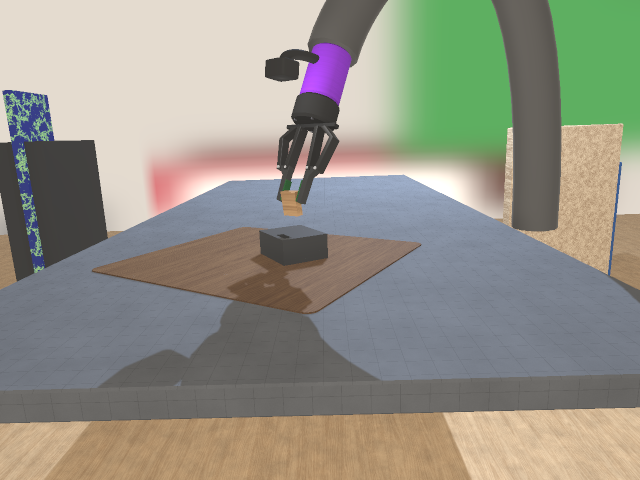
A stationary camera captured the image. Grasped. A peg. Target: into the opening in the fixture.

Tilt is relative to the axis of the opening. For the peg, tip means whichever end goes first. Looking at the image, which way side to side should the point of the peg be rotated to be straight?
Left

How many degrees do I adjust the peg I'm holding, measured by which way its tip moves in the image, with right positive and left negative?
-6°

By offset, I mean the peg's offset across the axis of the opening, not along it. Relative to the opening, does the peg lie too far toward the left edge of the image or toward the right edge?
It lies too far toward the right edge.

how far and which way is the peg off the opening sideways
15.9 mm right
